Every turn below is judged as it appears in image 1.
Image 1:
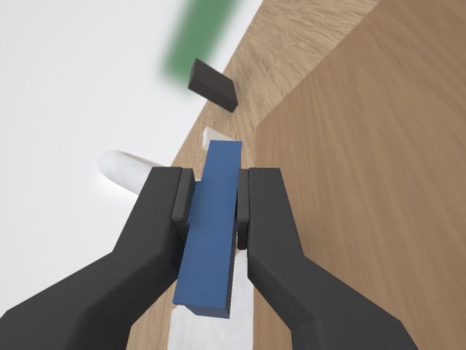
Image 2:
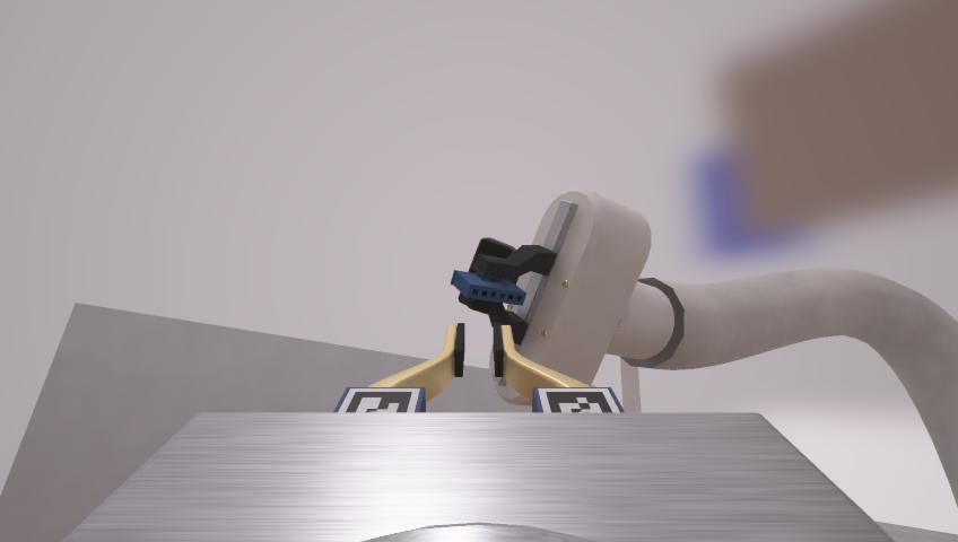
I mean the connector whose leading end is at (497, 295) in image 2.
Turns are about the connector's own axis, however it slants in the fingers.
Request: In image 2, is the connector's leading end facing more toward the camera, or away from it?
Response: toward
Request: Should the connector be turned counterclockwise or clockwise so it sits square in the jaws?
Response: counterclockwise
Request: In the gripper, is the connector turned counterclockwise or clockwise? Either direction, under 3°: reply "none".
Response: clockwise
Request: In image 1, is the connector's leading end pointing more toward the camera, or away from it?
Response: away
